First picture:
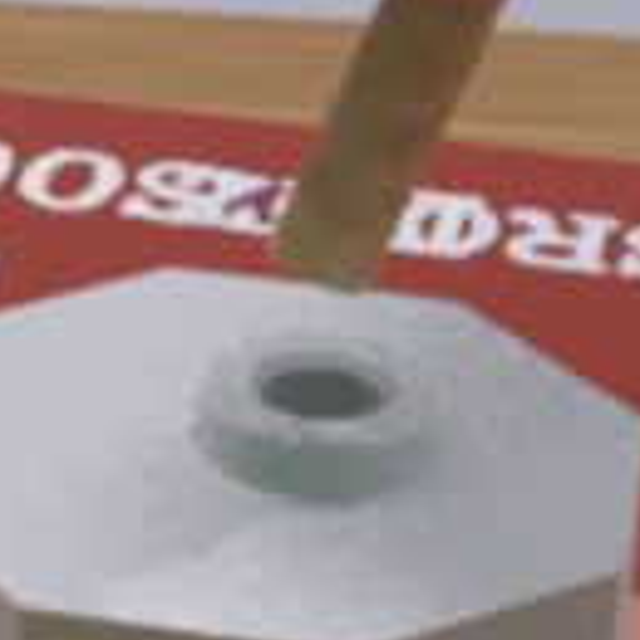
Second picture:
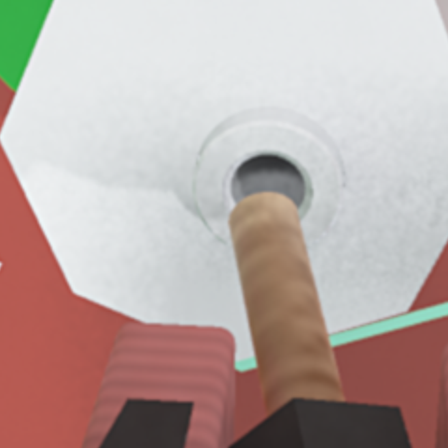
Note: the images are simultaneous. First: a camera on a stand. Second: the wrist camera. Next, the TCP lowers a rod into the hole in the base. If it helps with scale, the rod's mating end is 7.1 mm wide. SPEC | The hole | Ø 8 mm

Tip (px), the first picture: (317, 265)
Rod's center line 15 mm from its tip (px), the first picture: (413, 61)
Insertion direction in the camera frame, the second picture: [0.11, -0.43, 0.90]
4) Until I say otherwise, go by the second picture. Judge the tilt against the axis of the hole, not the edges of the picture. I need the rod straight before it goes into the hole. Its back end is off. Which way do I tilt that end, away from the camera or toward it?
Toward the camera.
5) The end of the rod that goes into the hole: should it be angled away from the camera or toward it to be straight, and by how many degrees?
Away from the camera, 13.8°
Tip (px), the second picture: (263, 219)
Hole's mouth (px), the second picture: (267, 191)
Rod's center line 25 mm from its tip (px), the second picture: (304, 404)
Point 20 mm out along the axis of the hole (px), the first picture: (341, 103)
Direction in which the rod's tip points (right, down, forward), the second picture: [-0.11, -0.65, 0.75]
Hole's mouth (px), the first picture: (321, 385)
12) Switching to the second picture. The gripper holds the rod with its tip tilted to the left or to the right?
The tip is tilted to the left.
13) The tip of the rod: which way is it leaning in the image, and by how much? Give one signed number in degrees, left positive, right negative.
14.0°
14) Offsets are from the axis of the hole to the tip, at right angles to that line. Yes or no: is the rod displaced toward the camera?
Yes
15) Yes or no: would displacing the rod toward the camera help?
No
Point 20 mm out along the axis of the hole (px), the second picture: (254, 282)
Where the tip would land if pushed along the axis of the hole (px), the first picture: (309, 380)
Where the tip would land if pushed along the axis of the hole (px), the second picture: (268, 184)
